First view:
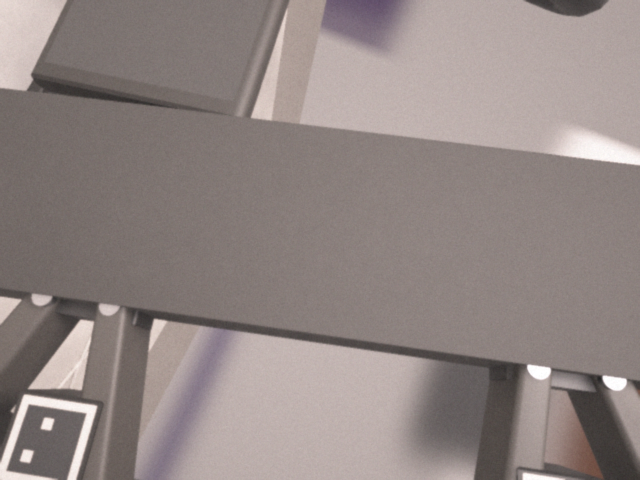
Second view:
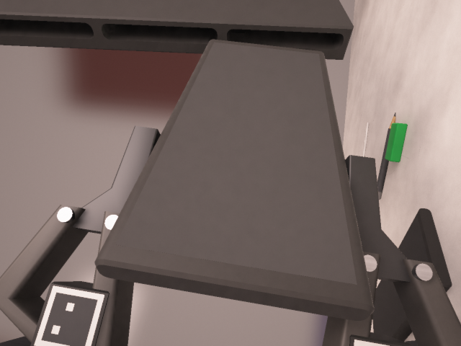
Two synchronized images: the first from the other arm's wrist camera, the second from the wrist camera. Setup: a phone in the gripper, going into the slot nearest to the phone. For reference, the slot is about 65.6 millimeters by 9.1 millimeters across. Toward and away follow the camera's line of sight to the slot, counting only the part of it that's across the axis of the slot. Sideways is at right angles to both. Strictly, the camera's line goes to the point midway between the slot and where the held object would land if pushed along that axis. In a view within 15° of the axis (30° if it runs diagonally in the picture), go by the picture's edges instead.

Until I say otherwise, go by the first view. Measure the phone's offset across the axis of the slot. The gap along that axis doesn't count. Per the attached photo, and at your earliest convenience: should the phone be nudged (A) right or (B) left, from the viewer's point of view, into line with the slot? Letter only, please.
B
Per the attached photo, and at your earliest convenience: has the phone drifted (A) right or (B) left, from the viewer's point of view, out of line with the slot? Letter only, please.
A
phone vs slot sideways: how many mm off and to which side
11 mm, right
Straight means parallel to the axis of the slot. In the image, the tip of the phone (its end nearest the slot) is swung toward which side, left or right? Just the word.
left
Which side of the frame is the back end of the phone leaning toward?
Right
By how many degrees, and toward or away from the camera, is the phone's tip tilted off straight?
7 degrees, away from the camera.
